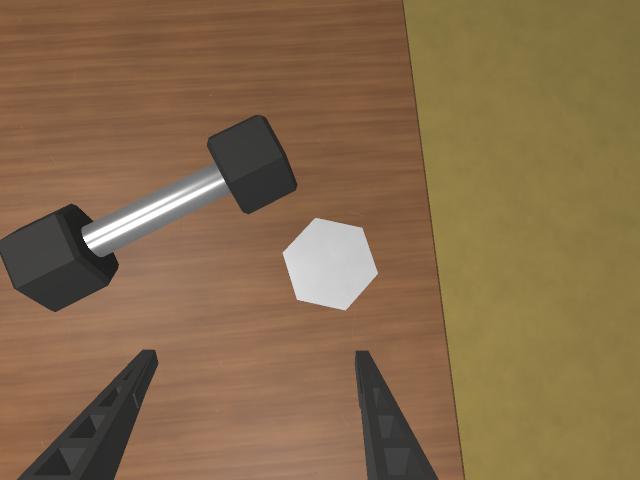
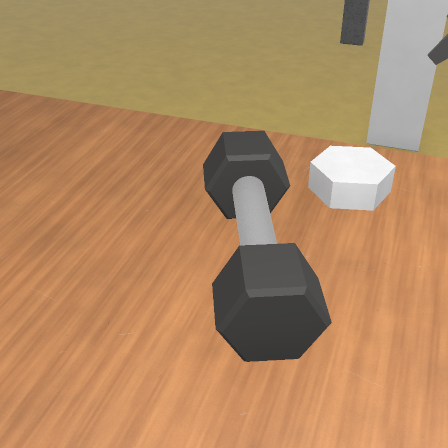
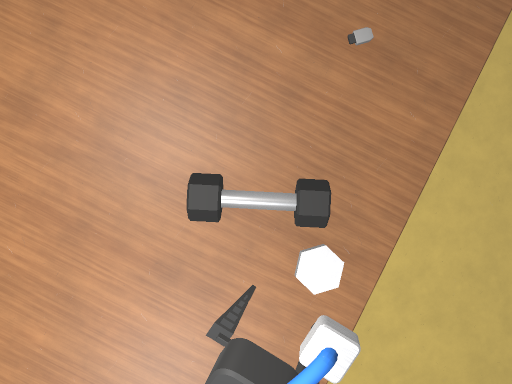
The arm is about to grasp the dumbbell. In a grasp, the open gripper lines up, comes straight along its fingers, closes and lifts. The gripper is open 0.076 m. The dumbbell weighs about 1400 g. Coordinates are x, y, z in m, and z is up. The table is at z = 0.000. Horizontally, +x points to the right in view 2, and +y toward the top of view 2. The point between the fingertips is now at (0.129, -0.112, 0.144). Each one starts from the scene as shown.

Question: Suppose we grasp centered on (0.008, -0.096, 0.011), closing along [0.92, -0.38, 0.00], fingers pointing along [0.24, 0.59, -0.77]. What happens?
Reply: It swings in the fingers, since they grip too far from its center of mass.

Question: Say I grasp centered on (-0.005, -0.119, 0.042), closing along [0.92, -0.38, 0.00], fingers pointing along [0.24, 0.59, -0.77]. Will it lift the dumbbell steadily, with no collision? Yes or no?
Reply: No

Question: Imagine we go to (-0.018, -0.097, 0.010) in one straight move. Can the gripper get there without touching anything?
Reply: No.

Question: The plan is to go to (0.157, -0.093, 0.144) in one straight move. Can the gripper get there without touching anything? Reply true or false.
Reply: true

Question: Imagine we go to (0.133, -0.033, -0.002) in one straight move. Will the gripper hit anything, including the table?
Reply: Yes
